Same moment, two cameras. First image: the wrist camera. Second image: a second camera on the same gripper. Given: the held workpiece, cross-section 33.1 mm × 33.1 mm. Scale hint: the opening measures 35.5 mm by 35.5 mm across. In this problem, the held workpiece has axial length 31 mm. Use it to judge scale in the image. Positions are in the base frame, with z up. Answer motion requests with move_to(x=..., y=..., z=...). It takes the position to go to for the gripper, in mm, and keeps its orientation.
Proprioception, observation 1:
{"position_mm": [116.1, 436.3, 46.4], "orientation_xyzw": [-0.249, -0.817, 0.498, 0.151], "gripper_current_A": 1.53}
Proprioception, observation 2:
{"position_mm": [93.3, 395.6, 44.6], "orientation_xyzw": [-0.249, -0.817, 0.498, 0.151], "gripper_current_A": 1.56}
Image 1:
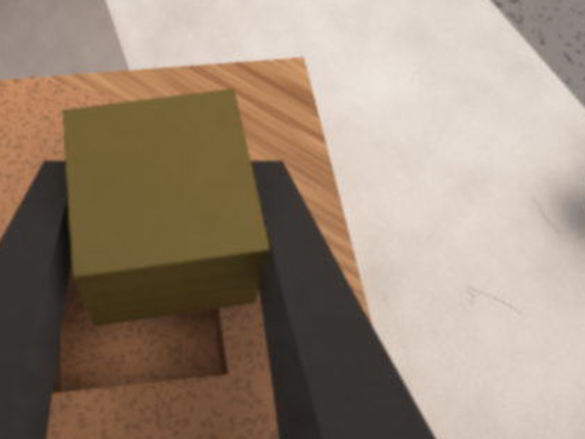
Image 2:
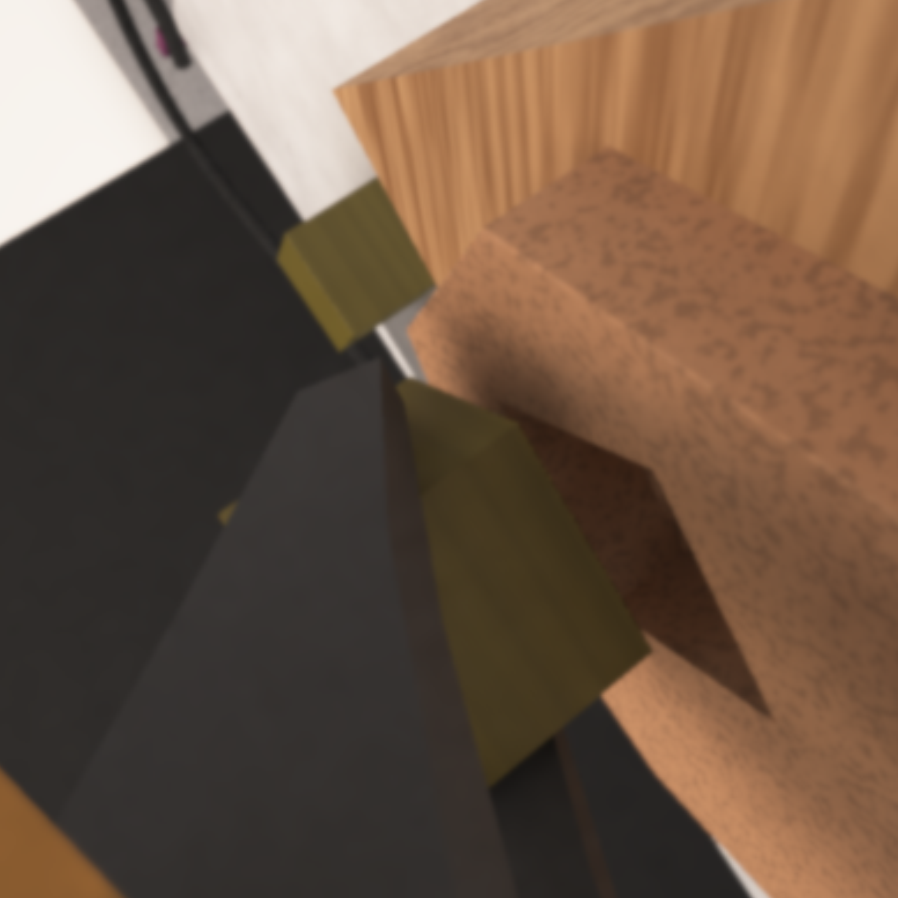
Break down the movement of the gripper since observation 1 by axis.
[-22.8, -40.7, -1.8]
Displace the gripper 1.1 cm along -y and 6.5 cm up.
move_to(x=93.3, y=384.6, z=109.6)
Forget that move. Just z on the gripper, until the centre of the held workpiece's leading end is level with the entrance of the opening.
move_to(x=93.3, y=395.6, z=39.1)
